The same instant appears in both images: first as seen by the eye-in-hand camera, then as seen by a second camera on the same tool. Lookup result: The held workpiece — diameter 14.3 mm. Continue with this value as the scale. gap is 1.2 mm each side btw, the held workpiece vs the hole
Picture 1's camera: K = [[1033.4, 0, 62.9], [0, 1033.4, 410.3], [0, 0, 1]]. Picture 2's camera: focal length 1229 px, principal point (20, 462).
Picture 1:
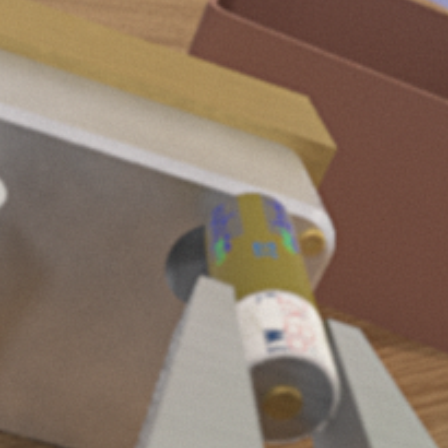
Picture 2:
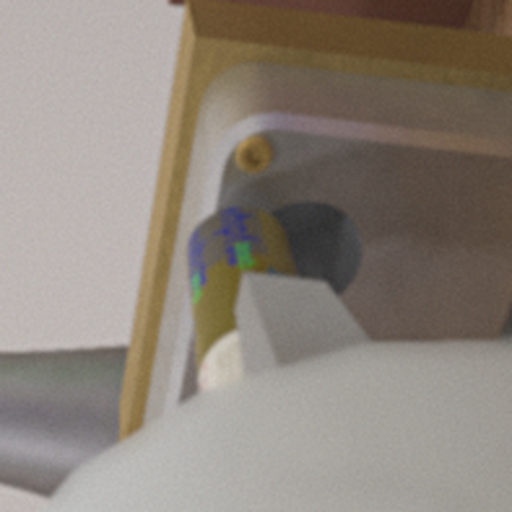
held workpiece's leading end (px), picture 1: (248, 232)
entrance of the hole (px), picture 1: (212, 267)
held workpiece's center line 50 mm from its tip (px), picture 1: (282, 400)
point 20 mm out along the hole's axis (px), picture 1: (226, 324)
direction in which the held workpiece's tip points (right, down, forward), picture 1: [0.06, -0.56, 0.82]
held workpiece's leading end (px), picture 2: (236, 253)
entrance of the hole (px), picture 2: (303, 256)
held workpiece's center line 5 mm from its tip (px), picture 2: (239, 268)
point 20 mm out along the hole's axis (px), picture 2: (322, 314)
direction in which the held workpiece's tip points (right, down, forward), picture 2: [0.06, -0.56, 0.82]
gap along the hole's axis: 6 mm
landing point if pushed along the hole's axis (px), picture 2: (233, 238)
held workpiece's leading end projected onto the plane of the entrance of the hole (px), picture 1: (243, 218)
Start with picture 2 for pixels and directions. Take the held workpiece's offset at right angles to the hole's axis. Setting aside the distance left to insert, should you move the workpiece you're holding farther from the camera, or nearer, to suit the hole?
Farther
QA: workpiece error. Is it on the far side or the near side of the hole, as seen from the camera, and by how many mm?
Near side, 6 mm
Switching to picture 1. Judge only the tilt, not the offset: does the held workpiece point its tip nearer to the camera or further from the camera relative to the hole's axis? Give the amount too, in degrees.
further, 1 degree
